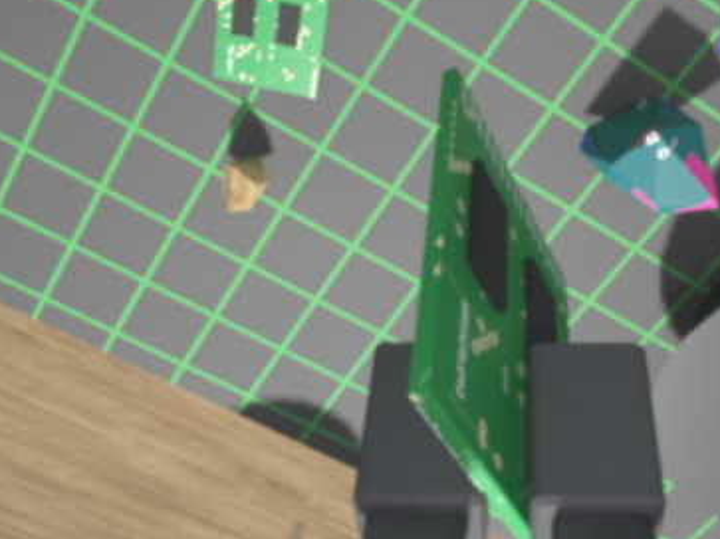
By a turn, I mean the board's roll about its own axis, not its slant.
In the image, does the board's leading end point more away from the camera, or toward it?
Away
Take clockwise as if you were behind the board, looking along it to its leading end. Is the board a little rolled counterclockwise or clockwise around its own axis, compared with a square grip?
Counterclockwise
